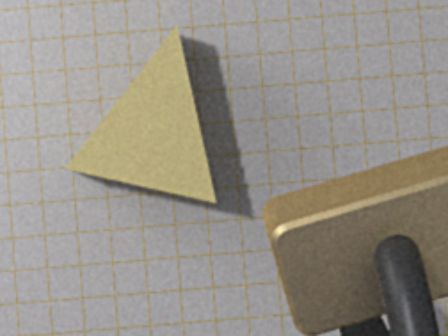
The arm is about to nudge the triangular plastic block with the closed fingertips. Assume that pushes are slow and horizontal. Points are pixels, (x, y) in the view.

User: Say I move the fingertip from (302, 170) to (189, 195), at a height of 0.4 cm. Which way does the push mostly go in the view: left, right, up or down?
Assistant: left

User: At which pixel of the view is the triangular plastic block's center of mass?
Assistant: (154, 134)

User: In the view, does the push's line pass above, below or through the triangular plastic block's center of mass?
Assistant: Below it

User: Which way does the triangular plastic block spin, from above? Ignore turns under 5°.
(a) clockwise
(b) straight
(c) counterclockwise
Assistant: a
